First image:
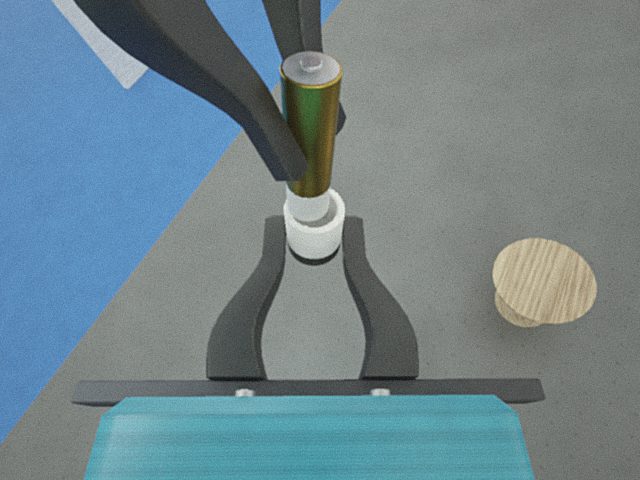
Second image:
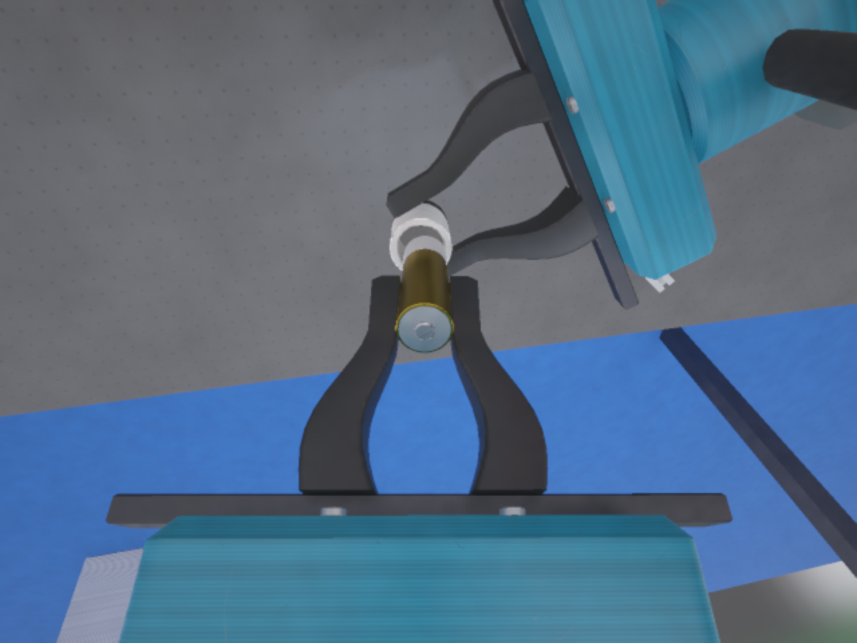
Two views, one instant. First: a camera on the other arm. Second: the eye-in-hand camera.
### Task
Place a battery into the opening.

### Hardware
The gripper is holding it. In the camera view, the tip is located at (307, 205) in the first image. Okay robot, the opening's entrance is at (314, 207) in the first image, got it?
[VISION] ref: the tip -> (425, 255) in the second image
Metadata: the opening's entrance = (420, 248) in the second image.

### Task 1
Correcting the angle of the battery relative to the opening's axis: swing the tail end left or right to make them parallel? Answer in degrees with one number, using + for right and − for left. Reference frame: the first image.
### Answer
-2

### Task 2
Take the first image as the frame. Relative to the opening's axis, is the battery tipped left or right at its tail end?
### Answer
right
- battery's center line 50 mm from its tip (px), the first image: (311, 67)
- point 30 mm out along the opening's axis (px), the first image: (314, 141)
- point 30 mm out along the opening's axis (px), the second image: (422, 287)
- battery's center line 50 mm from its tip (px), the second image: (424, 329)
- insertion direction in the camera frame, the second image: [-0.04, -0.51, 0.86]
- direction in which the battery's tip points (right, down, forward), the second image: [-0.01, -0.49, 0.87]
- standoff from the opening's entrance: 1.7 mm
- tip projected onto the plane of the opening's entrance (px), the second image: (425, 253)
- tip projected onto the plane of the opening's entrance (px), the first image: (308, 208)

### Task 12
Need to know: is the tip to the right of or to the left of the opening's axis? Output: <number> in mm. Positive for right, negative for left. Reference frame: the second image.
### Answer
1.3
